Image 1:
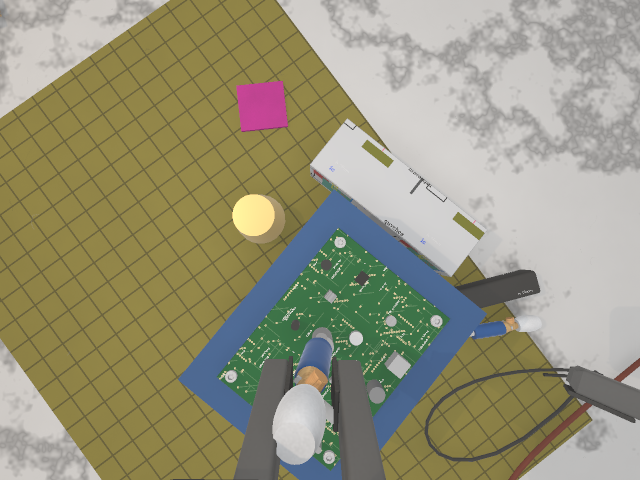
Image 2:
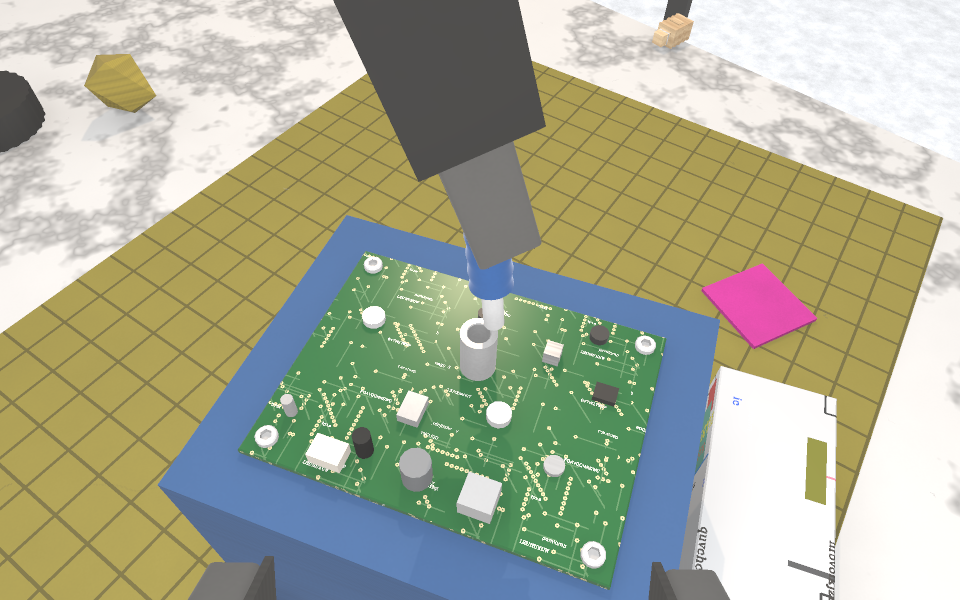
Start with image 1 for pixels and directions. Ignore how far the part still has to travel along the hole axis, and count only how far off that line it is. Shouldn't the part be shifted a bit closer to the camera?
No
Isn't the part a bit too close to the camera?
Yes
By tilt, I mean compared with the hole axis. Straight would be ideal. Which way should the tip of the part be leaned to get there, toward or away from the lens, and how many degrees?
Away from the lens, 2°
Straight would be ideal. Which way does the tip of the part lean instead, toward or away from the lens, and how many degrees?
Toward the lens, 2°
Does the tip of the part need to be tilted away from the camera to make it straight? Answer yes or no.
yes
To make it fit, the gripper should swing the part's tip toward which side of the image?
Left
